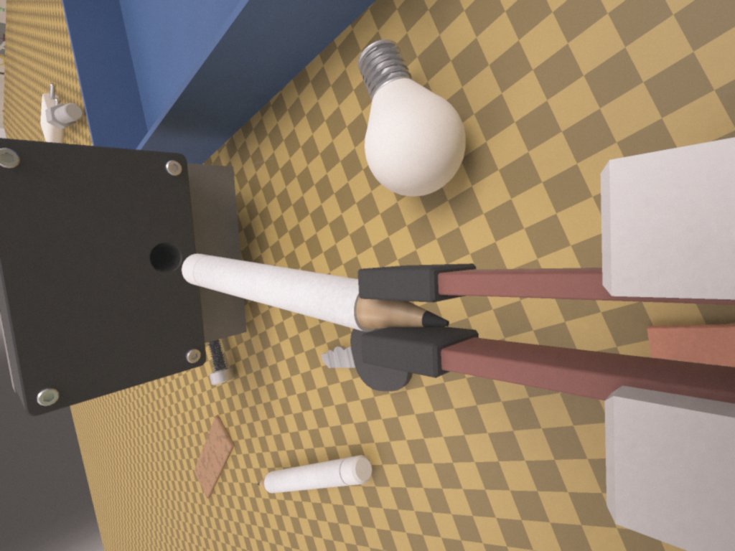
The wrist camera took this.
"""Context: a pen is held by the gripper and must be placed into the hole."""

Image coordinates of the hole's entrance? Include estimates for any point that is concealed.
[166, 257]
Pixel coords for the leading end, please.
[196, 268]
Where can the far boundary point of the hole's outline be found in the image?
[180, 260]
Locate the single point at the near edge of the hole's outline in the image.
[150, 254]
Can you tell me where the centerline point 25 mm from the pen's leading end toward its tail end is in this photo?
[239, 278]
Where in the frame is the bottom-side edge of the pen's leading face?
[193, 280]
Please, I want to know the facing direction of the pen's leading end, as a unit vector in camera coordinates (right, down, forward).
[-0.75, -0.12, 0.66]
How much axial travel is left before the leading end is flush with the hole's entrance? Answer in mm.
27.5 mm
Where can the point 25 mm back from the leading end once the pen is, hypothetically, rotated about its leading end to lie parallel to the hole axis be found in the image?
[236, 276]
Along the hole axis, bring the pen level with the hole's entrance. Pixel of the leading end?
[162, 262]
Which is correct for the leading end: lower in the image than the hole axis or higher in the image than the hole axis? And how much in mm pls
2.1 mm lower
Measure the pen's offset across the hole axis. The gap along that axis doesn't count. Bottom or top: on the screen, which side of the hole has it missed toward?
bottom
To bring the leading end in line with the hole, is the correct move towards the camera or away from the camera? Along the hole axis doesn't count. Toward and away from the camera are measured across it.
away
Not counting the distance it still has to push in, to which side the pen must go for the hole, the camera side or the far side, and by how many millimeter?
To the far side, 0.8 mm.
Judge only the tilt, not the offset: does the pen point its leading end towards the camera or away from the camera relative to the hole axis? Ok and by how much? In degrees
2° towards
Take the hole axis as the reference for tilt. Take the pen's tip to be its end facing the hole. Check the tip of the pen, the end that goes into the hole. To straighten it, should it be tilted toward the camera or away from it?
Away from it
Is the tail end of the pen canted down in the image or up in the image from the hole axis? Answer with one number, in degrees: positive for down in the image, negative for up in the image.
+1
